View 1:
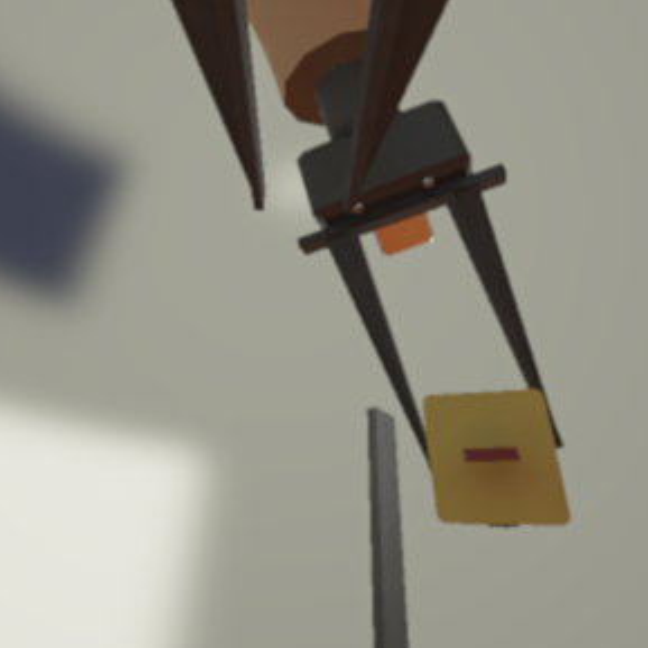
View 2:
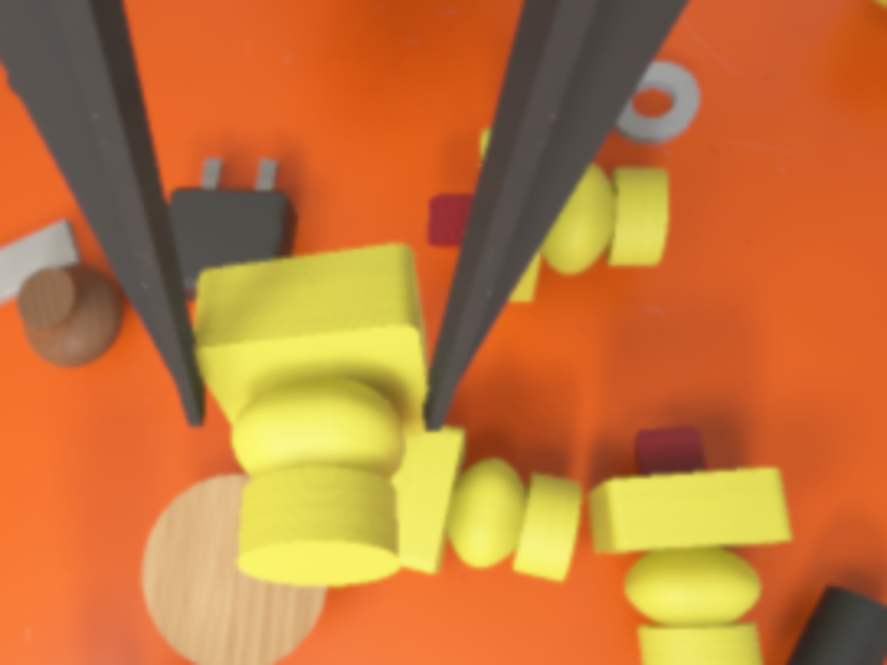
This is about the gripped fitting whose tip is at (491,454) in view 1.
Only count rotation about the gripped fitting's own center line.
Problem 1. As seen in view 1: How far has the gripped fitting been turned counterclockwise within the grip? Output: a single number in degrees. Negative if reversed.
-12

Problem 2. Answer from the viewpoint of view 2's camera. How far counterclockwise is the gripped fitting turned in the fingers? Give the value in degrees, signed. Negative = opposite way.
+12

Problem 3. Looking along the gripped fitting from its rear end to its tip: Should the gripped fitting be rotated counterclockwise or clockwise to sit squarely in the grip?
Clockwise

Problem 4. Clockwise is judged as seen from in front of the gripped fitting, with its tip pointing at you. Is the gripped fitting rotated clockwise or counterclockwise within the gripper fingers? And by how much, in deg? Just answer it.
12° clockwise
